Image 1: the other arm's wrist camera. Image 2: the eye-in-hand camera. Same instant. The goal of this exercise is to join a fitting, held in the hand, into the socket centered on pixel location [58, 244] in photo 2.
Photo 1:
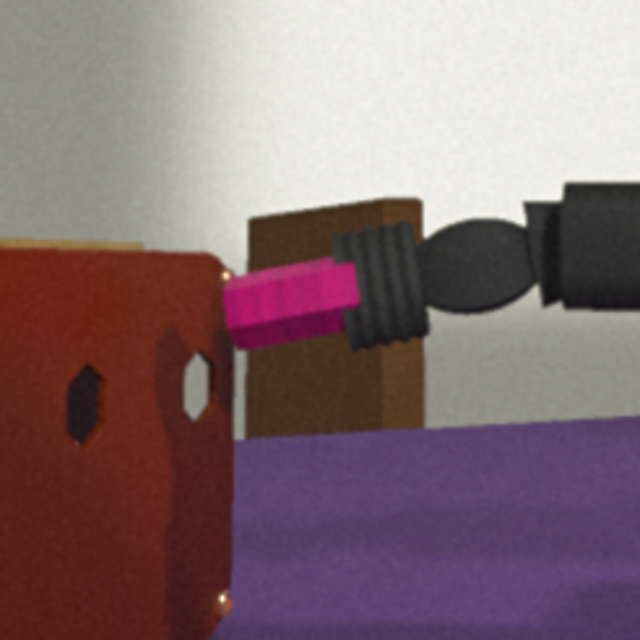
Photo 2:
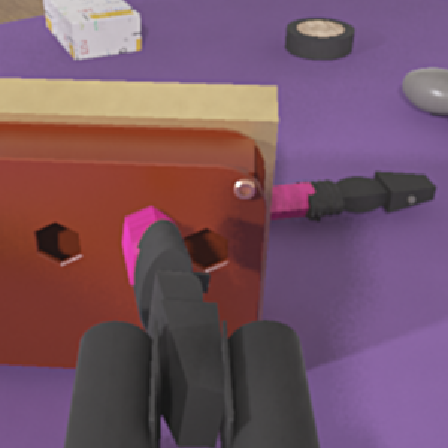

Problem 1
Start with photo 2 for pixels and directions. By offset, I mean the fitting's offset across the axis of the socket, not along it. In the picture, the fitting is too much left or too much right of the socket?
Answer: Too much right
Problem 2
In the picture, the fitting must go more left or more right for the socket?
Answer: More left
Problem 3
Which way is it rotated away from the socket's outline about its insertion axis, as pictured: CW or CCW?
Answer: CW
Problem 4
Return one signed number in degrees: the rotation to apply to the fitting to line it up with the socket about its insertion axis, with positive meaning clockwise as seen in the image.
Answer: -9.2
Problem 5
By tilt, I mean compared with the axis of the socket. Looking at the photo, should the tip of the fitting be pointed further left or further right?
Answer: It should be pointed further right.
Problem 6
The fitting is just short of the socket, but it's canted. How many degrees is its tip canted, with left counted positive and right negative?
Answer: +9.4°
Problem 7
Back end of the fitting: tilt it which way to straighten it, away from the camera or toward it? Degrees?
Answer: Away from the camera, 14.5°
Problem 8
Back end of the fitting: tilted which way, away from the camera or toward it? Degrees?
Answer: Toward the camera, 14.5°
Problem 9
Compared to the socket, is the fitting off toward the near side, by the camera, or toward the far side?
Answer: Toward the near side, 20.3 mm.
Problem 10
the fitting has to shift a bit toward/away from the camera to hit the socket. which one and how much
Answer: away, 20.3 mm
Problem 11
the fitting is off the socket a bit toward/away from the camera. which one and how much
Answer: toward, 20.3 mm
